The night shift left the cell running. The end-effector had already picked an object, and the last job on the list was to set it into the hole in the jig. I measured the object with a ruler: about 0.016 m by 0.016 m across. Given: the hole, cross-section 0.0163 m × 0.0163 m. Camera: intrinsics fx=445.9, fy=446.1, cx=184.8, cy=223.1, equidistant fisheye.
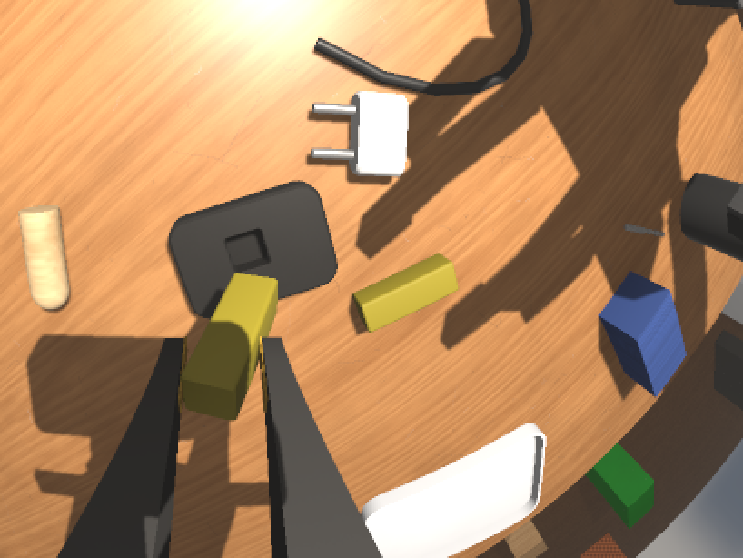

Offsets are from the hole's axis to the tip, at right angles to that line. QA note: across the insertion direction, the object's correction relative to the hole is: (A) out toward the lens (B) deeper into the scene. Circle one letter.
A

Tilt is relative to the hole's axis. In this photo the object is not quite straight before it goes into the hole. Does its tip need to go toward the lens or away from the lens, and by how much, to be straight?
Away from the lens, 14°

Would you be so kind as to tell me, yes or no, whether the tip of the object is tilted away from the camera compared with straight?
No

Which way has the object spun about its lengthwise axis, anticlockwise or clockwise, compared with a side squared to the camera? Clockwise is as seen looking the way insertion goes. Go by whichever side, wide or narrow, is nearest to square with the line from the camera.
anticlockwise

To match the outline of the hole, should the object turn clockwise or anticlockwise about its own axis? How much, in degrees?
anticlockwise, 17°
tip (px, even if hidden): (255, 292)
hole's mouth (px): (247, 251)
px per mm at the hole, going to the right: 2.4
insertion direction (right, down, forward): [0.07, -0.23, 0.97]
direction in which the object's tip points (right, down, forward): [0.38, -0.51, 0.77]
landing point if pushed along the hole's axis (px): (249, 261)
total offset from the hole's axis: 0.0044 m
